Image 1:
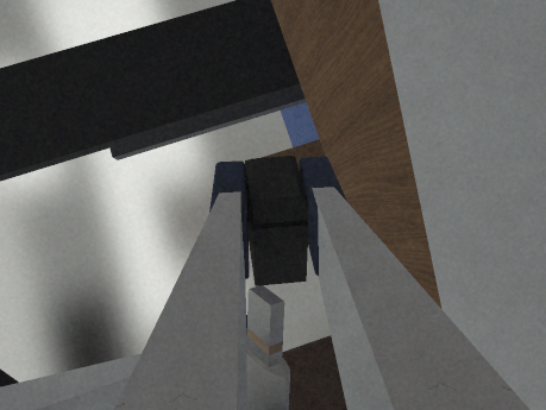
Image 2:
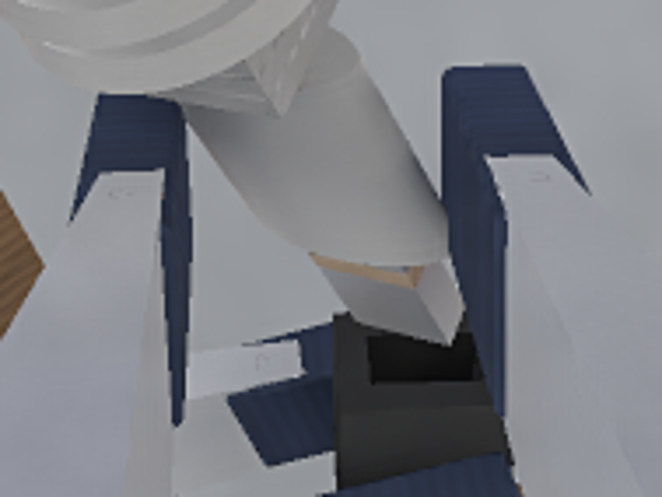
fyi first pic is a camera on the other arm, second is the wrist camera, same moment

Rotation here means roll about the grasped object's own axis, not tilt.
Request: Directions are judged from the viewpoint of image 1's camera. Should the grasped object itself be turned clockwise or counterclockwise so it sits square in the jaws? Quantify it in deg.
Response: clockwise, 27°
